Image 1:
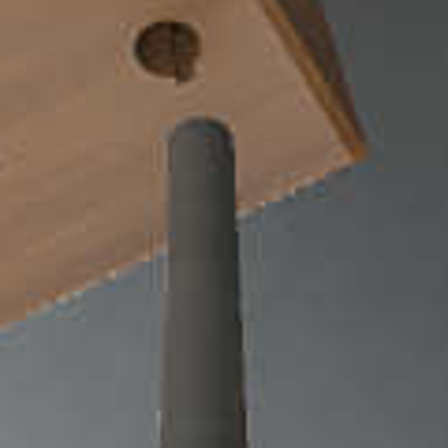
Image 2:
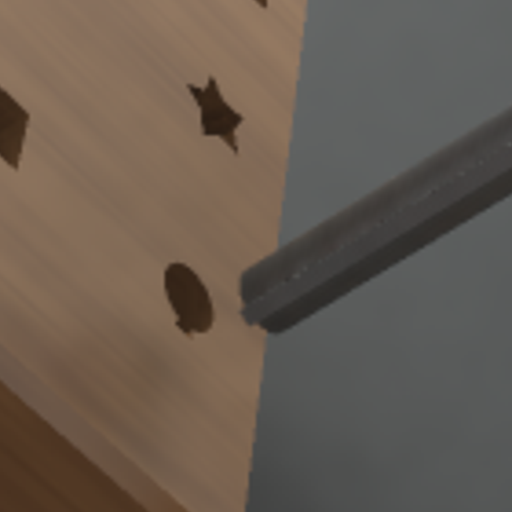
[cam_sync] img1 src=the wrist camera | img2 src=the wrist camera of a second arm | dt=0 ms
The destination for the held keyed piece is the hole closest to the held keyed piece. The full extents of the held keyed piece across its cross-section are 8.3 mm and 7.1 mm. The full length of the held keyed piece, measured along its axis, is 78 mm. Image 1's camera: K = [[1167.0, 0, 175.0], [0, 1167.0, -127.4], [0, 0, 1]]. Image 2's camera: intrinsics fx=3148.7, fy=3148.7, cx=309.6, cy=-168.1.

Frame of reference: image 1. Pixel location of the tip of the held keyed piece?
[201, 142]

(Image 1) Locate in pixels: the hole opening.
[167, 48]

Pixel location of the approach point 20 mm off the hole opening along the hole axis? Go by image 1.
[175, 155]

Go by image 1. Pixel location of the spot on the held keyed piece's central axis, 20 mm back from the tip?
[202, 281]

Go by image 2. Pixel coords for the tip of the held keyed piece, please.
[263, 301]

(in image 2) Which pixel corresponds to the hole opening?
[188, 297]

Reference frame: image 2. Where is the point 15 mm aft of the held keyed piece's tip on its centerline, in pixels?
[376, 232]

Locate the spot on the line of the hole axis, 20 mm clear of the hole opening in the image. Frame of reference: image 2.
[344, 213]

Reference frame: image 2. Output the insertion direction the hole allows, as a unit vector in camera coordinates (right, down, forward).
[-0.78, 0.47, 0.41]

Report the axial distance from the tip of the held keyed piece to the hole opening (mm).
10

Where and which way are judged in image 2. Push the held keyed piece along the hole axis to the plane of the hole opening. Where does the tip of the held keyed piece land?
[182, 344]

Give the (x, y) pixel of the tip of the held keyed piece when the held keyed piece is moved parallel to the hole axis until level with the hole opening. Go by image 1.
[195, 89]

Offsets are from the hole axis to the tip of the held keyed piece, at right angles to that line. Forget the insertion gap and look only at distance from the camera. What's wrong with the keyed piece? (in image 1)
Too far from the camera.

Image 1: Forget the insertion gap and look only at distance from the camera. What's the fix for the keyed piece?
Move it toward the camera.

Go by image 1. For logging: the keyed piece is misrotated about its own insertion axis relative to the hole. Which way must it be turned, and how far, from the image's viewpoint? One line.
counterclockwise 27 degrees

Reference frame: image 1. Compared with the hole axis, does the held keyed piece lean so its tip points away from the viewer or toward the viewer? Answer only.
Toward

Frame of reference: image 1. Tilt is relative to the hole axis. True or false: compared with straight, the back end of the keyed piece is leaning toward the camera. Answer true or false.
false

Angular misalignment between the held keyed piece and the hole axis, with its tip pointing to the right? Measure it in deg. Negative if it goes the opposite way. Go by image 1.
4

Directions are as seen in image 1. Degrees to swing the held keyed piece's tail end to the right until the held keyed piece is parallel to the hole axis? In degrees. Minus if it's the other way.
4
